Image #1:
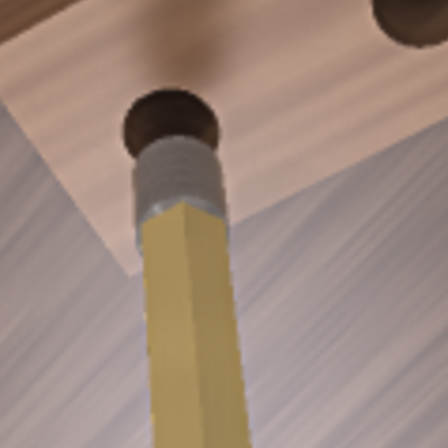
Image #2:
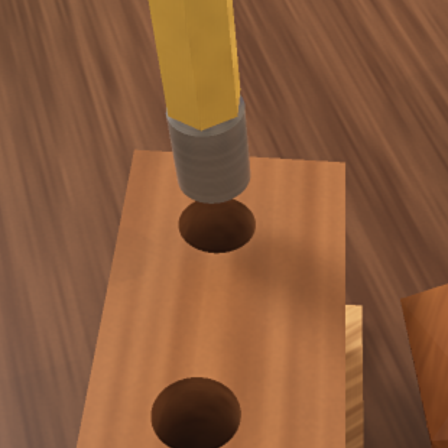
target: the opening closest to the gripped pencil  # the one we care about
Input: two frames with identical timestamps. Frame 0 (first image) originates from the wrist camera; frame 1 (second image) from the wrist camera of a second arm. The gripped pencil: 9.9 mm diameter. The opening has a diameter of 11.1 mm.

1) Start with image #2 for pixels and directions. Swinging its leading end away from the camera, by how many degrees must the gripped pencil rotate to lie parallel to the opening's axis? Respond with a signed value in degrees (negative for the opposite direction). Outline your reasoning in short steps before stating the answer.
If it were straight, the gripped pencil would be seen about 45° from end-on
It's seen about 43° from end-on
Its back end leans 45 - 43 = 2° towards the camera, so its leading end points away from the camera
Answer: -2

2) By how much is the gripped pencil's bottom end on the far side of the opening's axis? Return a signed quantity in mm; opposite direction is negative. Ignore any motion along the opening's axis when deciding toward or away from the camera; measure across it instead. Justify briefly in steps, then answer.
Image #2: leading end at (214, 181), opening at (217, 224)
Image #1: leading end at (177, 171), opening at (171, 133)
Let g be the gap along the axis, d the offset away from image #2's camera, and s the offset to the right in image #2
s ≈ -0.3 mm
In image #2 it looks 5.8 mm out along the axis: 0.68 g + 0.73 d = 5.8
In image #1 it looks 1.0 mm across the axis (right is positive): -0.76 d - 0.65 s = 1.0
Solving: g = 9.7 mm, d = -1.1 mm
Answer: -1.1

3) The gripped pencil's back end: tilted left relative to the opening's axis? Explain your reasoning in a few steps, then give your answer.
Leading end at (214, 181)
20 mm back along its center line: (199, 66)
If it were straight, that would be at (213, 62)
The difference has a component of 13.5 px left
At about 8.38 px/mm, that's 13.5 / 8.38 = 1.6 mm
Its back end leans asin(1.6 / 20) = 5° that way, so its leading end points right
Answer: yes
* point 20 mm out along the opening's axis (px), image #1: (164, 221)
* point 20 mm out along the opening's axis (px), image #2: (216, 117)
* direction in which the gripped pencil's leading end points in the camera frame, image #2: [0.03, 0.60, 0.80]
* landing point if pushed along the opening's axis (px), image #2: (215, 229)
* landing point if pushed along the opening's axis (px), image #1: (180, 130)

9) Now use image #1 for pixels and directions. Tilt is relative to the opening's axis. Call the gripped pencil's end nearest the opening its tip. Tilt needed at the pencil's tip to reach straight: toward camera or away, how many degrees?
Away, 2°
